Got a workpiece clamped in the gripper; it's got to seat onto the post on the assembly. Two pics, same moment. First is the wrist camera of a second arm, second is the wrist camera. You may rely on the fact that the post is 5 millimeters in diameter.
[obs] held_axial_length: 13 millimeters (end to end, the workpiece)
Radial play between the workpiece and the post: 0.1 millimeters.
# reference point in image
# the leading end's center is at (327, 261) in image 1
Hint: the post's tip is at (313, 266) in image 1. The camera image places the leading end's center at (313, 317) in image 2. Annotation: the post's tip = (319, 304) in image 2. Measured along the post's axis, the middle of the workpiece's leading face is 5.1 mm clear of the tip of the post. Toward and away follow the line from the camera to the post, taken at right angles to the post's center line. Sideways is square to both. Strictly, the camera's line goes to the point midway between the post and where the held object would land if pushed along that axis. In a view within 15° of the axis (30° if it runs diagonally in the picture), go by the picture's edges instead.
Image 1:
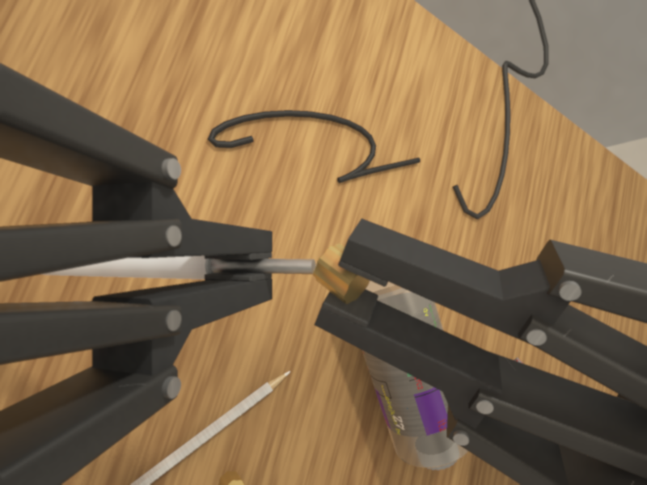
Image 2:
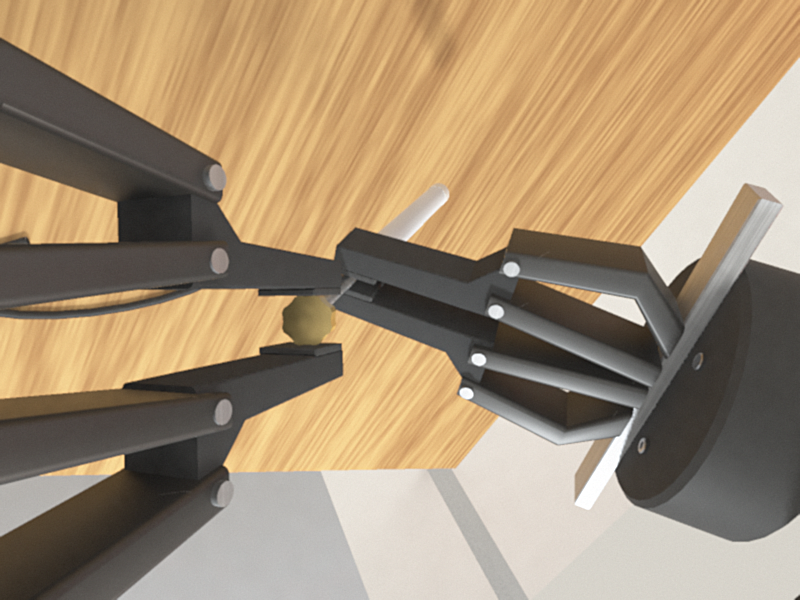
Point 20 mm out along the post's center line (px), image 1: (374, 267)
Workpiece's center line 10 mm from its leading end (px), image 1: (351, 279)
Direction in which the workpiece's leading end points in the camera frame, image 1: [-0.72, -0.52, 0.46]
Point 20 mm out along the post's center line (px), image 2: (284, 337)
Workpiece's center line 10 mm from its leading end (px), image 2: (308, 319)
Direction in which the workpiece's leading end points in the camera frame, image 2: [-0.04, -0.02, 1.00]
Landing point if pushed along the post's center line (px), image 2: (321, 310)
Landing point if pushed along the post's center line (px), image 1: (312, 261)
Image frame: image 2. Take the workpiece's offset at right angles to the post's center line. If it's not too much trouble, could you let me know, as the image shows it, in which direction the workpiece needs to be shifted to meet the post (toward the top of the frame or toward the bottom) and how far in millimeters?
Toward the top of the frame, 1.6 mm
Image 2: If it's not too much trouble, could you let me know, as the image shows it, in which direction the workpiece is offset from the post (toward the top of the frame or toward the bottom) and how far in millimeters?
Toward the bottom of the frame, 1.6 mm
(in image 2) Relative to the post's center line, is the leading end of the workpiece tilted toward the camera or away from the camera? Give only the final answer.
Away
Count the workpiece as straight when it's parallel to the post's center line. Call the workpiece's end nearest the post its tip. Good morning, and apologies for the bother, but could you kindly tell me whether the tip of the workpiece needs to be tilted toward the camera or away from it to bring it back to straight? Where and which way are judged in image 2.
Toward
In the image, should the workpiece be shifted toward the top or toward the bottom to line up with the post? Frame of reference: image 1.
Toward the bottom
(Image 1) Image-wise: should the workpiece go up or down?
Down
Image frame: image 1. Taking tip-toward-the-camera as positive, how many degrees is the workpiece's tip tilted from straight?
-15 degrees
